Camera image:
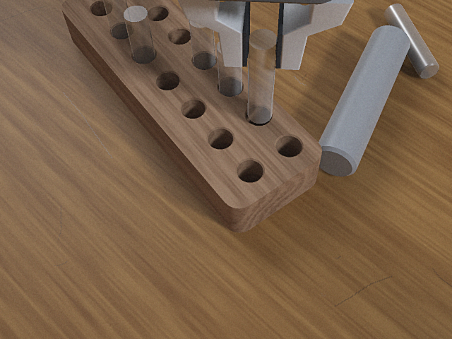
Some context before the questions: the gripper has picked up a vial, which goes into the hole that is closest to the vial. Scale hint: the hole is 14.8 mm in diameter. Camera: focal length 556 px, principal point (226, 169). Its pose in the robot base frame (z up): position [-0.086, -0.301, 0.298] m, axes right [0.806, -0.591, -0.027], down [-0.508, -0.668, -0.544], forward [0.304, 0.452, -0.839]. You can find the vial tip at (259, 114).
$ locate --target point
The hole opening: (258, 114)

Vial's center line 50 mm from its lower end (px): (262, 55)
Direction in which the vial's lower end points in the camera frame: [0.03, 0.52, 0.85]
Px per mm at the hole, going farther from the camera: 1.3
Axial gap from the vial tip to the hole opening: 2.7 mm
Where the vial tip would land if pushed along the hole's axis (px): (259, 117)
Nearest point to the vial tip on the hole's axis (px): (258, 111)
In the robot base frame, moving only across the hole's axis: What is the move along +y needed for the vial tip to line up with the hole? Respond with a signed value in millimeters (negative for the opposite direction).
+2.1
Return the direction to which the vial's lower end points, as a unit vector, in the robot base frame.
[0.02, 0.02, -1.00]
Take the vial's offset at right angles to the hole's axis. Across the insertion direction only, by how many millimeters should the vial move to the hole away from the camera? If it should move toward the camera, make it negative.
+2.1 mm
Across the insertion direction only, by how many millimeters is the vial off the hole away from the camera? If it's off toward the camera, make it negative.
-2.1 mm
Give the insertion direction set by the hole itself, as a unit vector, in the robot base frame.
[0.00, 0.00, -1.00]
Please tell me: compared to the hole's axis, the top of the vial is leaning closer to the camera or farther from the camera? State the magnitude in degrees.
Closer, 2°
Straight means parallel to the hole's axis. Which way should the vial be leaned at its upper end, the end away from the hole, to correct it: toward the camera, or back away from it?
Back away from it
